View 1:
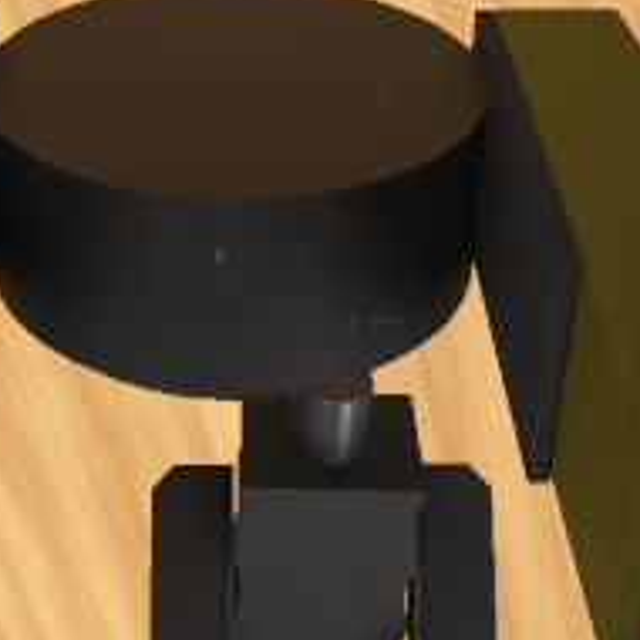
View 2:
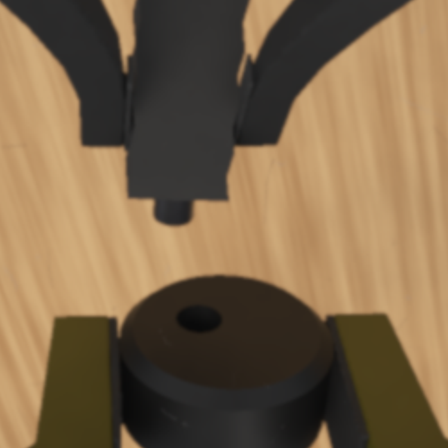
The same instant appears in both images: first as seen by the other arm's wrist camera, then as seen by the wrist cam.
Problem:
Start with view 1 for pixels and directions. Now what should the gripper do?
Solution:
Tilt the grasped piece's tail end 2.2° to the right, pivoting on its tip. Move the grasped piece 3.9 mm to the left and 6.1 mm toward the viewer. Then push it straight in.
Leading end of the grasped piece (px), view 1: (335, 378)
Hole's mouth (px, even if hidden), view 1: (289, 255)
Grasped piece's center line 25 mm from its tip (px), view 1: (315, 597)
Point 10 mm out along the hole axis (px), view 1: (286, 365)
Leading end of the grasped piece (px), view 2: (172, 216)
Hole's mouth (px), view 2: (199, 318)
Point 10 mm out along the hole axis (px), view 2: (202, 267)
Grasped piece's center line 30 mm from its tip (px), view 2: (187, 32)
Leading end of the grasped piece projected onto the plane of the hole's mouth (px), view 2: (169, 297)
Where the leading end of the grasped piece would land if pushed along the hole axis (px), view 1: (342, 215)
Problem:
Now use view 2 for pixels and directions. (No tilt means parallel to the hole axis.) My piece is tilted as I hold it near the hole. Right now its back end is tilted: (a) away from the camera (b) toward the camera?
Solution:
a
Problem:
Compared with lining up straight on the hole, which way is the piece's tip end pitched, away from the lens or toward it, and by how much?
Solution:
Toward the lens, 1.6°
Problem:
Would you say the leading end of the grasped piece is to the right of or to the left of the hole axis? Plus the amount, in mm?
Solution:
Left, 4.9 mm
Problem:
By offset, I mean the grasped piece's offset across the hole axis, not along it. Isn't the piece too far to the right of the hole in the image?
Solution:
No
